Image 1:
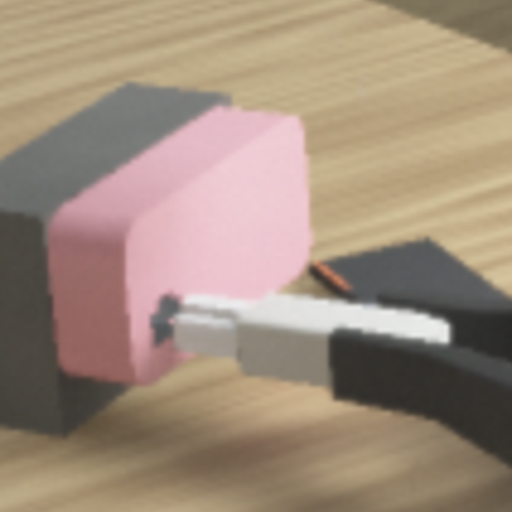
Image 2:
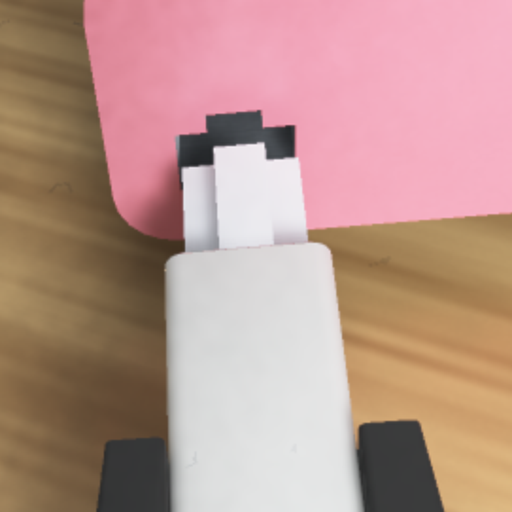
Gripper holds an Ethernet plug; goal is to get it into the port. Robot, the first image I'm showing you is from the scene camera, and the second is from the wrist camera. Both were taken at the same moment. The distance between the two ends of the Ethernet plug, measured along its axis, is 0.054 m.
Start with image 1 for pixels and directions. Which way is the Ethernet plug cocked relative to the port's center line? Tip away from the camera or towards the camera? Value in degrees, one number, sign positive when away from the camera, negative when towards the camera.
0
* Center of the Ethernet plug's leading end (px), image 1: [187, 323]
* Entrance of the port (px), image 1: [167, 321]
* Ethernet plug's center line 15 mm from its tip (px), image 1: [254, 333]
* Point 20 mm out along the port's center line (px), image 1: [255, 335]
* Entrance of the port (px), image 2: [236, 158]
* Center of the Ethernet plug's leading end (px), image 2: [241, 186]
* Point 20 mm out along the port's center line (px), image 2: [245, 297]
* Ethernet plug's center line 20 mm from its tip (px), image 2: [252, 330]
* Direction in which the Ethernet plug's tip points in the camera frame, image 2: [0.00, -0.79, 0.61]
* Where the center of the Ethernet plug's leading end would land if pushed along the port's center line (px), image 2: [239, 157]
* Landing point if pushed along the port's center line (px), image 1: [167, 320]
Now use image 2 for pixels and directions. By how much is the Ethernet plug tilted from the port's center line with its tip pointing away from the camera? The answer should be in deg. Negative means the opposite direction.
0
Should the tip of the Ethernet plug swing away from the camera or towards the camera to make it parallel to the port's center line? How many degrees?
0°
